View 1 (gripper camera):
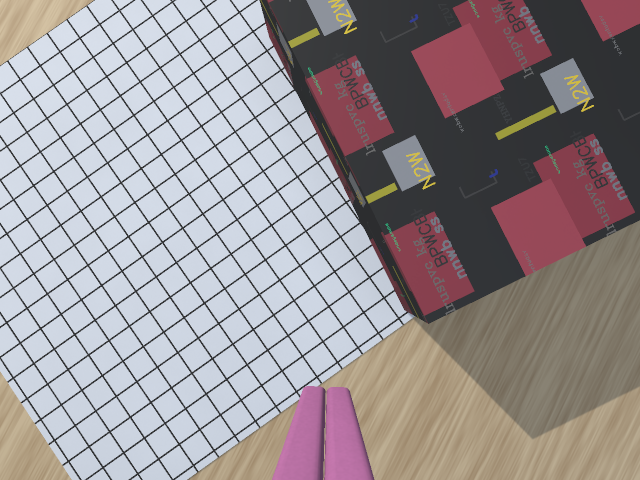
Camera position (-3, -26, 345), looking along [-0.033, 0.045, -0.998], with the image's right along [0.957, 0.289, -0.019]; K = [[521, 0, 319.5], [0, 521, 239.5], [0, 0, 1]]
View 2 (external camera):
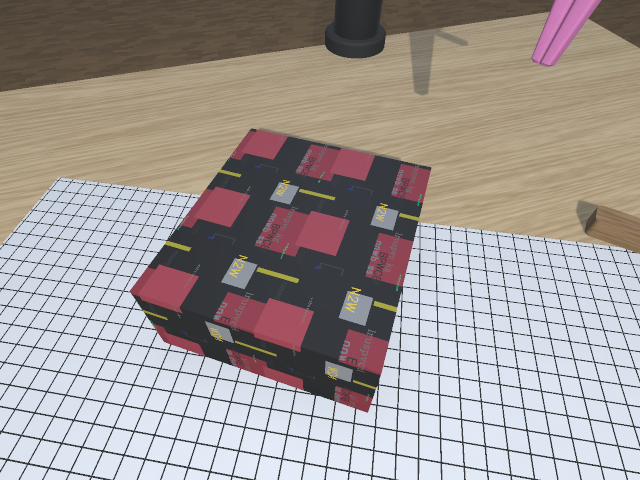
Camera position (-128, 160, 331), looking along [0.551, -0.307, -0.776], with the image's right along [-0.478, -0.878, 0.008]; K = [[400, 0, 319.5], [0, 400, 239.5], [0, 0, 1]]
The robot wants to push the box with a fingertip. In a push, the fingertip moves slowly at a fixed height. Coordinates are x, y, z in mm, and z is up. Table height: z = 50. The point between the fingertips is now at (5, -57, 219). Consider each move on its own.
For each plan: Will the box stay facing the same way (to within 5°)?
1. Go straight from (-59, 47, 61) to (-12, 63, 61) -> Yes
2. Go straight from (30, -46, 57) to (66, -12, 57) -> No
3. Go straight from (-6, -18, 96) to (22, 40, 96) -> Yes
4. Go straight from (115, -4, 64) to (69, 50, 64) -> Yes
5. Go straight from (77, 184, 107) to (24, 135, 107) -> No
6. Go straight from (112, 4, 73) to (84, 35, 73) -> Yes
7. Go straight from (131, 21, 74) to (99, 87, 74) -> No
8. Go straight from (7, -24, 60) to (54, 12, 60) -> No
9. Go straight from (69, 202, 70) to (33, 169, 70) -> No
